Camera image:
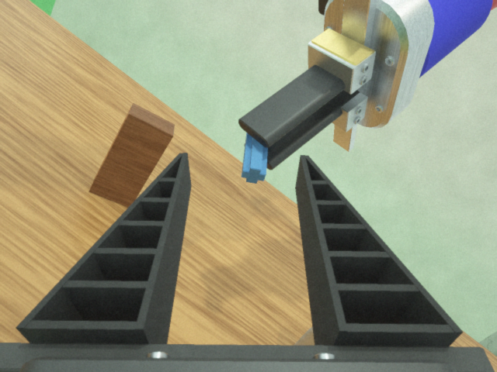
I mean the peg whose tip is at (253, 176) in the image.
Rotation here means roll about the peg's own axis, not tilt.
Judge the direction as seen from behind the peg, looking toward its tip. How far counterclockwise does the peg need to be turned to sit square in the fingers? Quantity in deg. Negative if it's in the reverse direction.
-19
